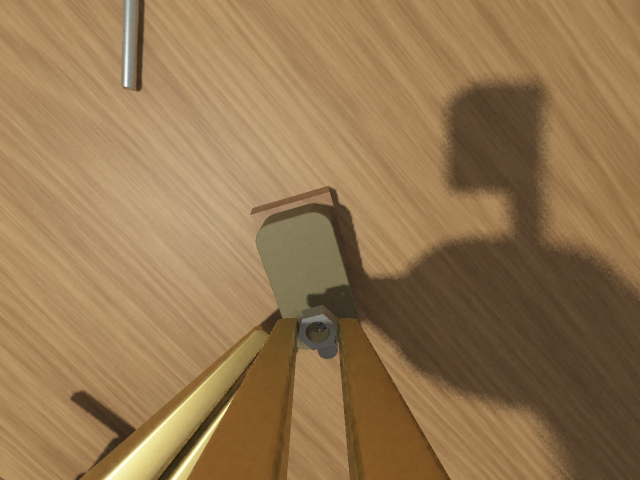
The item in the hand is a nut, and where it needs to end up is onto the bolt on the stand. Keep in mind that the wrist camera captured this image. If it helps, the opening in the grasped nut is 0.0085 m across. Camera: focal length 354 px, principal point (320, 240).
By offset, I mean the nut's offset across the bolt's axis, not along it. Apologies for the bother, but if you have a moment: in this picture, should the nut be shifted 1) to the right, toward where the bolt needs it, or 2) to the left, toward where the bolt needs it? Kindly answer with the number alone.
1
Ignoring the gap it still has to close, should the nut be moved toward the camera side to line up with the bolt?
No
